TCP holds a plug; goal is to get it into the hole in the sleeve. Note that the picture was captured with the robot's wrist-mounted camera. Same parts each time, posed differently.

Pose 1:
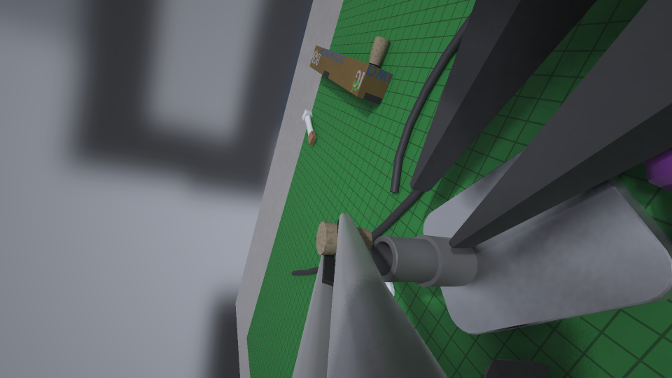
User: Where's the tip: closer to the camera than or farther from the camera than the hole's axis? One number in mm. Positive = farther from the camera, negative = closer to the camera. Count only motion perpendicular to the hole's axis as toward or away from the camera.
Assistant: +9.7

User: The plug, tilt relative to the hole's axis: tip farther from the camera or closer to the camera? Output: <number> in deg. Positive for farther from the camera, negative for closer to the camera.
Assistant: -7

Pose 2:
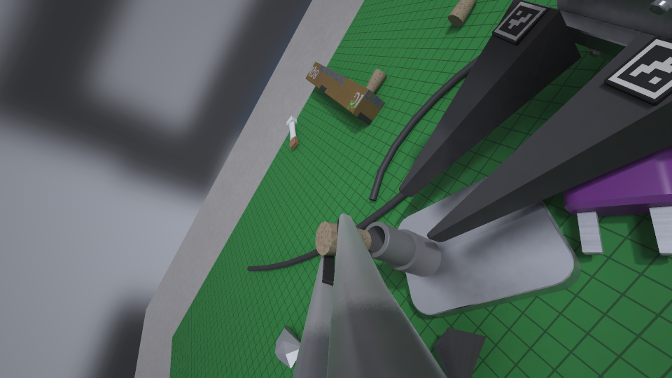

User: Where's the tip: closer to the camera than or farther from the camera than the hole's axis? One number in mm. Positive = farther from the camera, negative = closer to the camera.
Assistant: -7.0

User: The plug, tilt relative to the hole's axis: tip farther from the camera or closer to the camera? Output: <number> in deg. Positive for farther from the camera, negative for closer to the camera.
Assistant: -5

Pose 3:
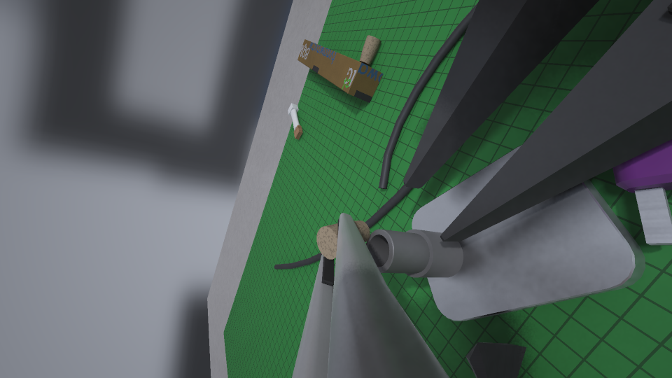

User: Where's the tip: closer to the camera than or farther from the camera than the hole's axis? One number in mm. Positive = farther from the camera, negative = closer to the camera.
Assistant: +10.1

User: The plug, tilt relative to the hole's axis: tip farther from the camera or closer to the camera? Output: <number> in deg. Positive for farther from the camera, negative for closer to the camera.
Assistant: +11

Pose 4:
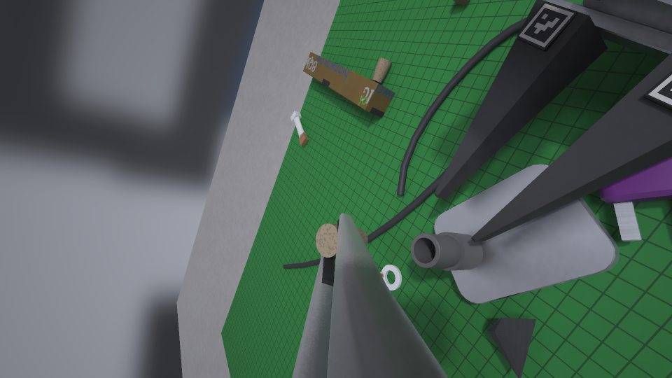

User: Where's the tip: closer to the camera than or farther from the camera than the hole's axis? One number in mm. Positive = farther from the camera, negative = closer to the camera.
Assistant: +5.6

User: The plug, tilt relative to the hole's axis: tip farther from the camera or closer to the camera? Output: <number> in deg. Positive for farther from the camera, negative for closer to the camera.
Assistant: +10

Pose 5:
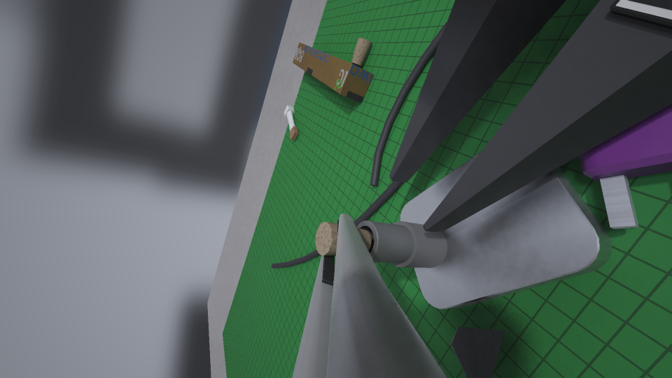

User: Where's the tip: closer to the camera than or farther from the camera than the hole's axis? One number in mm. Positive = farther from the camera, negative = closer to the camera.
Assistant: -0.2

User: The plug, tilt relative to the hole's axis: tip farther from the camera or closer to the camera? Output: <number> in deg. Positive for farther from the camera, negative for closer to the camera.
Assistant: 0

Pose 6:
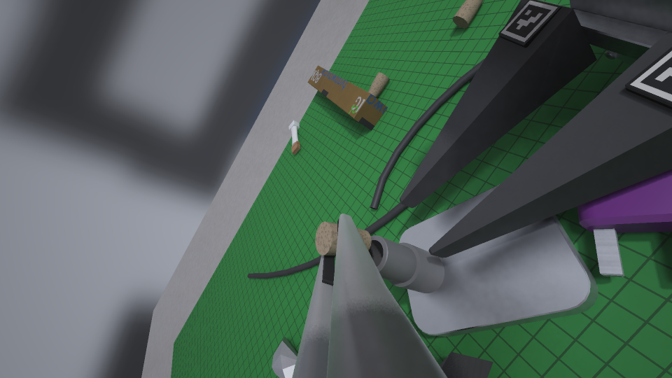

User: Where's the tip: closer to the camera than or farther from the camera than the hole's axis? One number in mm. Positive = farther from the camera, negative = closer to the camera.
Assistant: -0.9

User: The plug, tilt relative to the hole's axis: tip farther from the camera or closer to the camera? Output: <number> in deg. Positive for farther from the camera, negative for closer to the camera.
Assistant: -4

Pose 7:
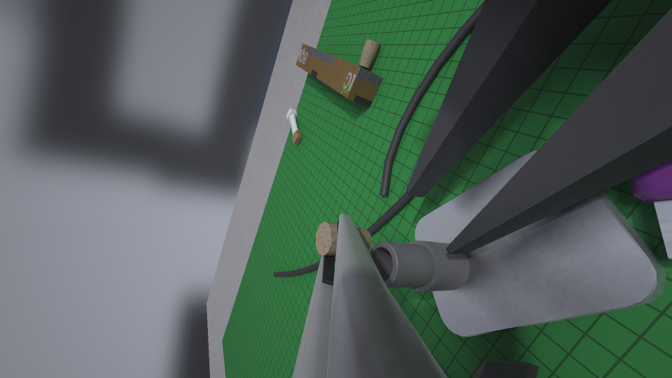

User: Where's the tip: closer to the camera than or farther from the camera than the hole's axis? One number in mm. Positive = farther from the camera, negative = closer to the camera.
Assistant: +11.6

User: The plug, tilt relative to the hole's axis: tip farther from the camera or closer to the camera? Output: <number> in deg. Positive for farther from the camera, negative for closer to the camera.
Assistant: -1
